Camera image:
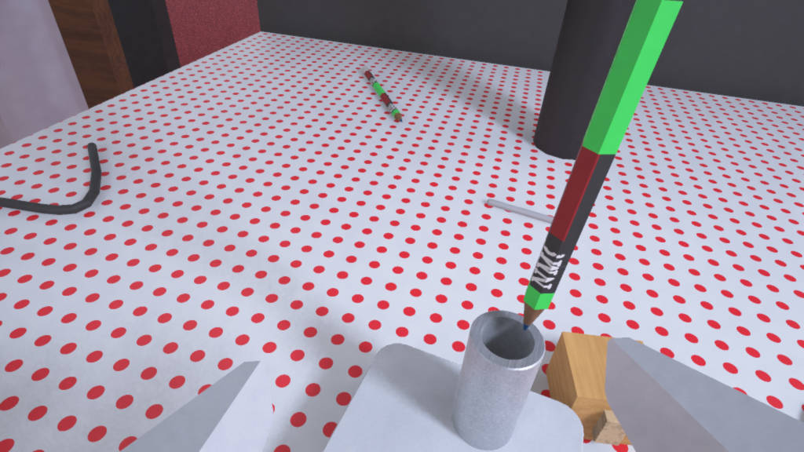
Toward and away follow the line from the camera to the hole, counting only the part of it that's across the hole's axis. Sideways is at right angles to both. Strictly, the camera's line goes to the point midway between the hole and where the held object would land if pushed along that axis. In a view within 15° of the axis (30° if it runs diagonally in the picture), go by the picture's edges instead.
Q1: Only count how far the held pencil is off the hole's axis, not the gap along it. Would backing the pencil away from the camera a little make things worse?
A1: Yes
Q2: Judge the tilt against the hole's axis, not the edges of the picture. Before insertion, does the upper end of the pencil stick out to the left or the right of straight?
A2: right
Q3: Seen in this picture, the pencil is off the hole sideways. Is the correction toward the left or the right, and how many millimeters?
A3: Toward the left, 4 mm
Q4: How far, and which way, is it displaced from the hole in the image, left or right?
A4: 4 mm right
